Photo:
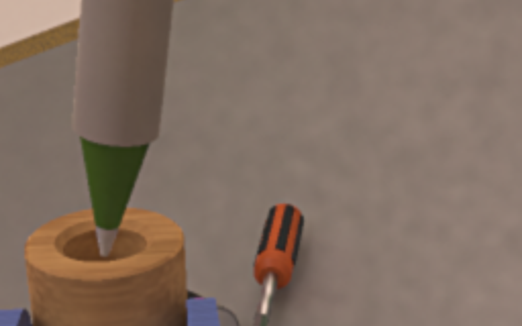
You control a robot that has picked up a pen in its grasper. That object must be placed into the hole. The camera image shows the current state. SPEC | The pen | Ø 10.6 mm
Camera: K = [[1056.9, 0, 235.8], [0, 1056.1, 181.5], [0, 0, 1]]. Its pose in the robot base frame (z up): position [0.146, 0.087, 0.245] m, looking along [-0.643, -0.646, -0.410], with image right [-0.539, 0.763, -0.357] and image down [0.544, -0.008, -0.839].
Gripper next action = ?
Swing the pen's tail end 9 deg left, pivoting on its leading end. Move the pen 5.0 mm away from the camera. Then push it straight in.

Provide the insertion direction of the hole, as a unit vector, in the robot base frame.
[0.23, -0.24, -0.94]

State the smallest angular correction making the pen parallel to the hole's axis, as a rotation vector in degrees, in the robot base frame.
[7, 5, 0]

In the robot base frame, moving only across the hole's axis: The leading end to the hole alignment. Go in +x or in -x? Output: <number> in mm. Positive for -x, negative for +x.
3.6

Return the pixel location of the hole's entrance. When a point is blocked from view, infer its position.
[104, 239]

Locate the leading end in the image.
[104, 254]

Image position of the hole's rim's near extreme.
[106, 257]

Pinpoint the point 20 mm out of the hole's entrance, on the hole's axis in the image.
[92, 95]

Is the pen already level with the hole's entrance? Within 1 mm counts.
yes

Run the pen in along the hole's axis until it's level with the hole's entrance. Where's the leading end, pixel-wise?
[104, 255]

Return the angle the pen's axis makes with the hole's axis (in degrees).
9 deg
